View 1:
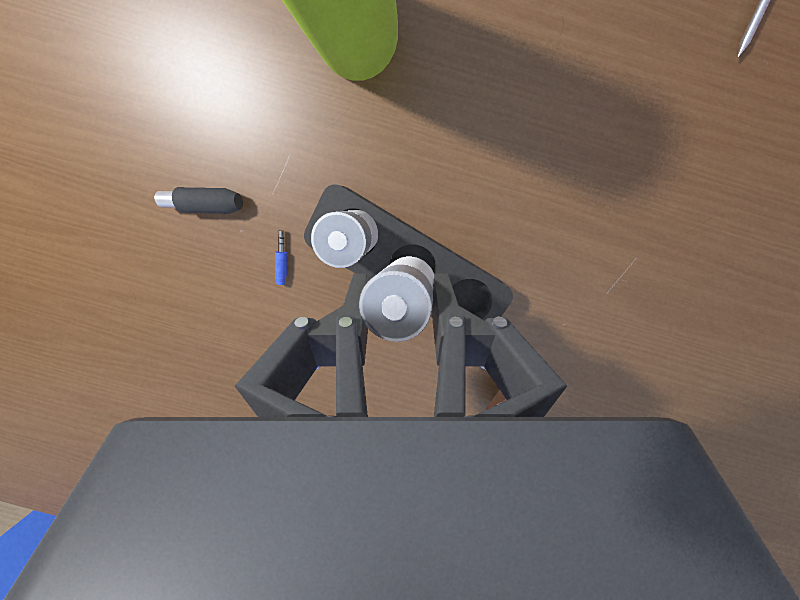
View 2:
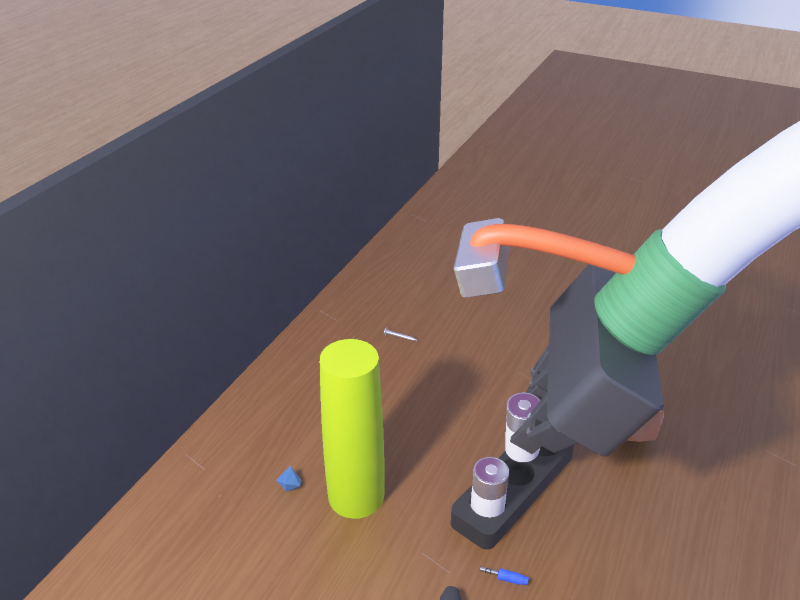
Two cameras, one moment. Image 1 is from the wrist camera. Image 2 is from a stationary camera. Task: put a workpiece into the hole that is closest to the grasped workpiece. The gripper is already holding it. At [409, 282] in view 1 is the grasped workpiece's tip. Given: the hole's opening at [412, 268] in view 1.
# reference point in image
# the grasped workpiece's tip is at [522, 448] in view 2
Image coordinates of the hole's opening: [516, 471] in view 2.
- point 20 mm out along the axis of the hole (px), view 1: [411, 275]
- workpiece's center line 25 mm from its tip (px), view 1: [403, 292]
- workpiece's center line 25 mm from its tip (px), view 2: [523, 427]
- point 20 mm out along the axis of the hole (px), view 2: [519, 454]
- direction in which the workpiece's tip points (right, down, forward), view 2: [0.07, 0.76, 0.64]
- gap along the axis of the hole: 27.5 mm
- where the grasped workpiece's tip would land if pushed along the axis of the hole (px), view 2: [518, 472]
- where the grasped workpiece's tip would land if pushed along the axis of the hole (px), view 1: [411, 271]
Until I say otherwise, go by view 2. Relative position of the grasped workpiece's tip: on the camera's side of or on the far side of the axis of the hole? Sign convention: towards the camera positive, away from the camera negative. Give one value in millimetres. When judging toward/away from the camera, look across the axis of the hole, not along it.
+0.7
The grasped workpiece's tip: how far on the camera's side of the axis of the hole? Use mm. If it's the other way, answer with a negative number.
+0.7
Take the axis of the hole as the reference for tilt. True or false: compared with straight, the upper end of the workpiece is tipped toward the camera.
True
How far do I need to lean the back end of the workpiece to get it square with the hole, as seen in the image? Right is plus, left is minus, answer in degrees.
3°
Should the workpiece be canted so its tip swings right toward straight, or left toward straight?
Left
